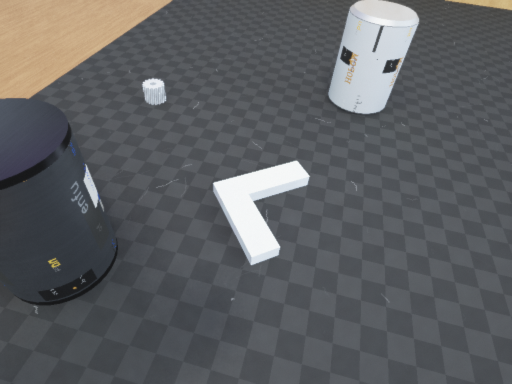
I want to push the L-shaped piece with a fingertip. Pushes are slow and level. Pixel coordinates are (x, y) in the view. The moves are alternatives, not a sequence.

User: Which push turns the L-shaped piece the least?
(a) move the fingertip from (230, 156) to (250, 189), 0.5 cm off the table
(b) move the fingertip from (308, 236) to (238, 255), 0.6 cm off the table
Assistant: (a)

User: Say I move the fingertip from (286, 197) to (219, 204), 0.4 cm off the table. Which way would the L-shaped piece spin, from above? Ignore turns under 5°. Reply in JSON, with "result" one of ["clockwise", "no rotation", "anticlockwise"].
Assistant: {"result": "no rotation"}

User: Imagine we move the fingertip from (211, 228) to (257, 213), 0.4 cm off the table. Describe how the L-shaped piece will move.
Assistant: It slides, and turns counterclockwise by about 10° (seen from above).
